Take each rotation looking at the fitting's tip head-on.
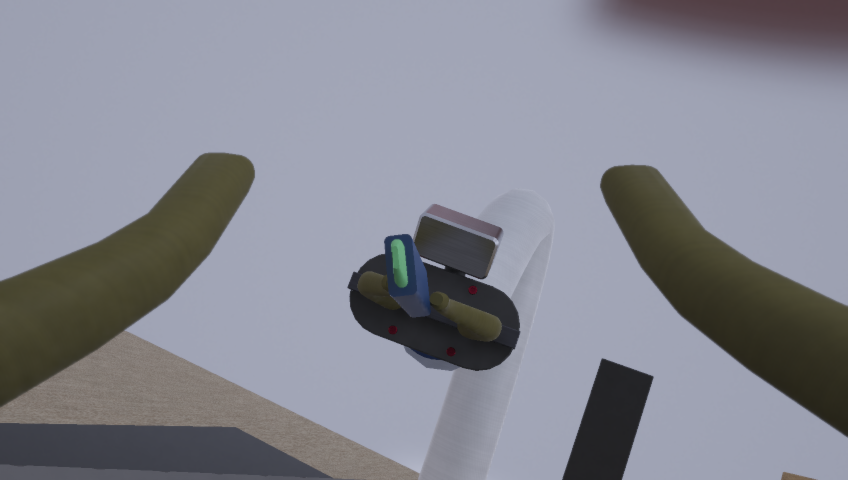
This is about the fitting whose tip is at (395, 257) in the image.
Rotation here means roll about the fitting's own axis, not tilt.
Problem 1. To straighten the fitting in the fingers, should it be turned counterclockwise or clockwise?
Clockwise
